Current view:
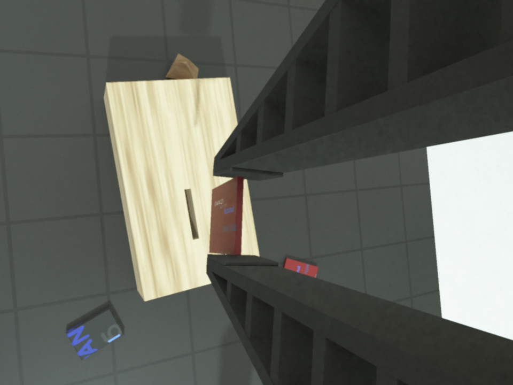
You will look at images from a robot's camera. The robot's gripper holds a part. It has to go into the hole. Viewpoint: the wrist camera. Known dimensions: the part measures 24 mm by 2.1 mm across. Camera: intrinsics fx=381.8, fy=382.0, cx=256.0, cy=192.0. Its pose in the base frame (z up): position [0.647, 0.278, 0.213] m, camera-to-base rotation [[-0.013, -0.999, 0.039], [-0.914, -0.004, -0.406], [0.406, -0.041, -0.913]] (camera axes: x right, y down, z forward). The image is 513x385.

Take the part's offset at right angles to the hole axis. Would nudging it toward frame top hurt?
No
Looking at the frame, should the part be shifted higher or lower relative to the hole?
Higher
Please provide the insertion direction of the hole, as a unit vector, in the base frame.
[0.00, 0.00, -1.00]
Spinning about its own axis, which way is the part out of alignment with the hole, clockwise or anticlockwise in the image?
It's out clockwise.
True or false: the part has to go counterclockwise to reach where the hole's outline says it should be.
True.
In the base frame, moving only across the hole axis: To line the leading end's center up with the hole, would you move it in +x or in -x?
+x
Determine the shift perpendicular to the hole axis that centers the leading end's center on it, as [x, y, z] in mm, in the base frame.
[2.0, -3.5, 0.0]
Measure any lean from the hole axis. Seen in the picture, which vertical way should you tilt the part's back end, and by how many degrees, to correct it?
Down, 4.8°
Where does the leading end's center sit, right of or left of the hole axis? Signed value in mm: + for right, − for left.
-3.4
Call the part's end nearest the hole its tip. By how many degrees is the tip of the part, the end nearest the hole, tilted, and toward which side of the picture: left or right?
3.0° to the right
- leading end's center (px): (213, 220)
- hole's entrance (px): (191, 214)
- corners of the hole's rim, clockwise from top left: (184, 189), (190, 188), (199, 238), (192, 239)
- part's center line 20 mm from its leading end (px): (228, 217)
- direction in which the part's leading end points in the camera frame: [-0.36, 0.13, 0.93]
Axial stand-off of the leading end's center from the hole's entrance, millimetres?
Hard to tell when looking along the axis: roughly 39 to 59 mm. A look from the side would settle it.
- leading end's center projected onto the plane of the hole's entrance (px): (184, 218)
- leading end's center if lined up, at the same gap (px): (221, 215)
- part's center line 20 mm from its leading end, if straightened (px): (231, 222)
